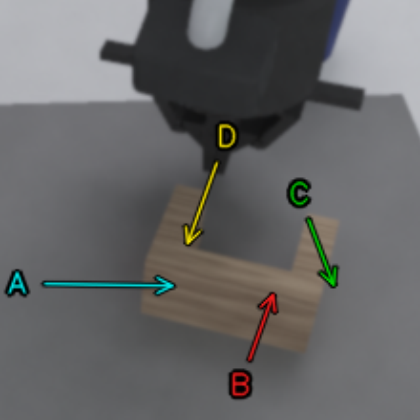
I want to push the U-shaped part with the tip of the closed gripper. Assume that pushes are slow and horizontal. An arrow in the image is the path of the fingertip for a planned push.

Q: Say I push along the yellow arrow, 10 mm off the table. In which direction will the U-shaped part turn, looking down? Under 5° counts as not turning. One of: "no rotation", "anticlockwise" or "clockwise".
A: anticlockwise
